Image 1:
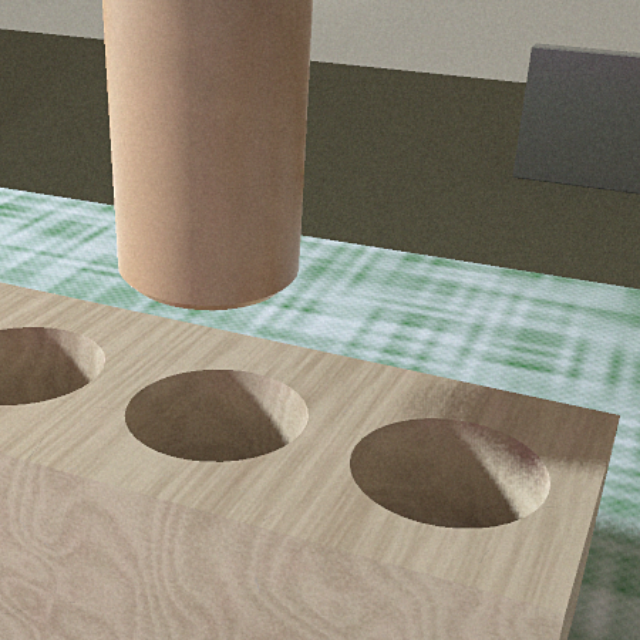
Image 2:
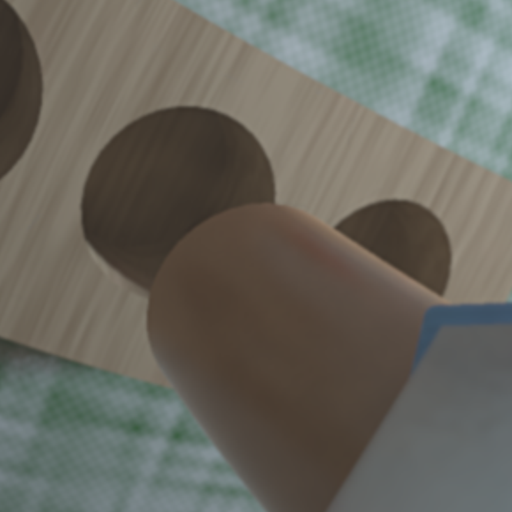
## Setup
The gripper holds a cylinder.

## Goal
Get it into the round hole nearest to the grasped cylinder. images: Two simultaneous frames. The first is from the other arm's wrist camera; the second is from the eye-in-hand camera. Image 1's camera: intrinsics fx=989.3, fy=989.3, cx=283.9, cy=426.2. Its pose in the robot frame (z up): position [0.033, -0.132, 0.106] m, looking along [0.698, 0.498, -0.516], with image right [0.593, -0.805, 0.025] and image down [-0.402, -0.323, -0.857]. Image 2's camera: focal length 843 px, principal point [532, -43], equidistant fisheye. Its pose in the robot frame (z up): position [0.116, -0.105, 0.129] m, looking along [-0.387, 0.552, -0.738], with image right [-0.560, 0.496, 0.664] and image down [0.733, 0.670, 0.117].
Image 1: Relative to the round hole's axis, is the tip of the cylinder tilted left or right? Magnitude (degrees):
1° left

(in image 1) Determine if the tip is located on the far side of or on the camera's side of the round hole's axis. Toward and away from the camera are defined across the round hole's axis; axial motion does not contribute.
Far side

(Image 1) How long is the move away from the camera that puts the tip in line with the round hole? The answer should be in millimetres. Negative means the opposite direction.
-3.9

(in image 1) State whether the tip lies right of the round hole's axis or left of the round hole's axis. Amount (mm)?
0.8 mm left

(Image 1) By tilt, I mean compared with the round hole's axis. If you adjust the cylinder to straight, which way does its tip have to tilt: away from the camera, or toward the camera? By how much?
Toward the camera, 3 degrees

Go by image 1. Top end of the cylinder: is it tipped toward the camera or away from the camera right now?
toward
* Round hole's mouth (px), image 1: [217, 412]
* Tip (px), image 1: [209, 273]
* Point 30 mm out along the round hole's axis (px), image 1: [214, 204]
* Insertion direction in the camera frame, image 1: [-0.03, 0.86, 0.52]
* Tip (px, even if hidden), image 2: [250, 306]
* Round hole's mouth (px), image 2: [181, 207]
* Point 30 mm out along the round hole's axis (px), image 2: [290, 322]
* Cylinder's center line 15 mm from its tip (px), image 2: [317, 370]
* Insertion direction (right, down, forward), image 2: [-0.66, -0.12, 0.74]
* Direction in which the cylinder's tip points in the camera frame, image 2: [-0.66, -0.06, 0.75]
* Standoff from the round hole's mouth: 19.2 mm
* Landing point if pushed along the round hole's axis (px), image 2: [188, 235]
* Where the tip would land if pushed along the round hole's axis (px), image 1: [211, 398]

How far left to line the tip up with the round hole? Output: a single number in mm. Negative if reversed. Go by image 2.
+0.3
